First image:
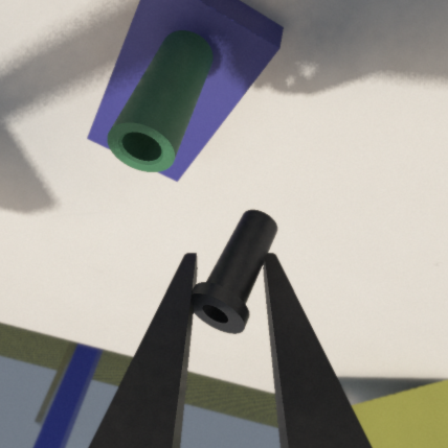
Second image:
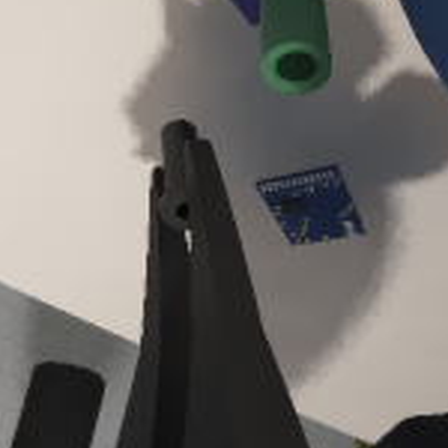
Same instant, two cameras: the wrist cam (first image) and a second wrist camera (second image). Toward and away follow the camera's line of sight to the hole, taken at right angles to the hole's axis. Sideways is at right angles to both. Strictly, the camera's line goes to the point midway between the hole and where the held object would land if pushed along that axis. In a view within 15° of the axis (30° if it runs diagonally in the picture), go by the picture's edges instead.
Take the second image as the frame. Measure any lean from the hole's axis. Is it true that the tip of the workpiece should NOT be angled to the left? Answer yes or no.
yes
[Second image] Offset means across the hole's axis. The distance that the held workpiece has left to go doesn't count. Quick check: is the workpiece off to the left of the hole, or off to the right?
It's off to the left.
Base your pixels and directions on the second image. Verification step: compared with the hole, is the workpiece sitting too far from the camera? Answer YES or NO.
YES
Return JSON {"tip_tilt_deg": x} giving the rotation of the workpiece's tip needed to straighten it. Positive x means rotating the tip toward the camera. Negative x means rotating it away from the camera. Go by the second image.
{"tip_tilt_deg": 10}
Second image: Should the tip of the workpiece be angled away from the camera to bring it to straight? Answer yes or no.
no
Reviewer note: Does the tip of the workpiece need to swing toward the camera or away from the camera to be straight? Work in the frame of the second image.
The tip needs to swing 10° toward the camera.
